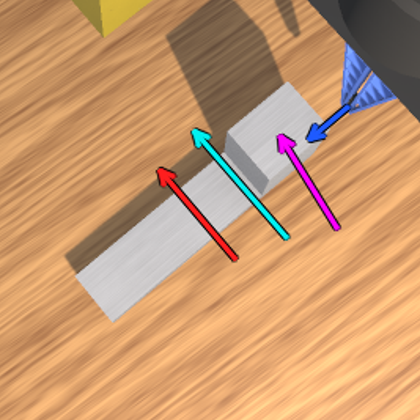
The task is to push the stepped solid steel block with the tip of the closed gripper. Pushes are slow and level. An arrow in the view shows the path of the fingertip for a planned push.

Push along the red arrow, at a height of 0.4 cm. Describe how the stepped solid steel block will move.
It slides, and turns clockwise by about 45° (seen from above).
